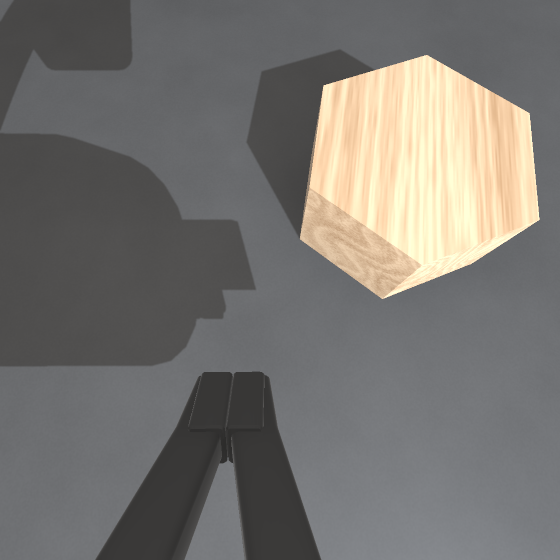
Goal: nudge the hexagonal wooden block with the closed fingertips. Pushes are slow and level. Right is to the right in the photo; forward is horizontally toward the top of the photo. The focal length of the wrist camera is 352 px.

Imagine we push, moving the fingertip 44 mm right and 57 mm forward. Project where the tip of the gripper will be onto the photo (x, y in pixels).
(375, 205)

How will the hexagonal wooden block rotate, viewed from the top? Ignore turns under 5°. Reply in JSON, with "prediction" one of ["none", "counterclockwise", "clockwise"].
{"prediction": "none"}

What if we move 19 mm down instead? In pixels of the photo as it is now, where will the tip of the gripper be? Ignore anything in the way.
(239, 389)
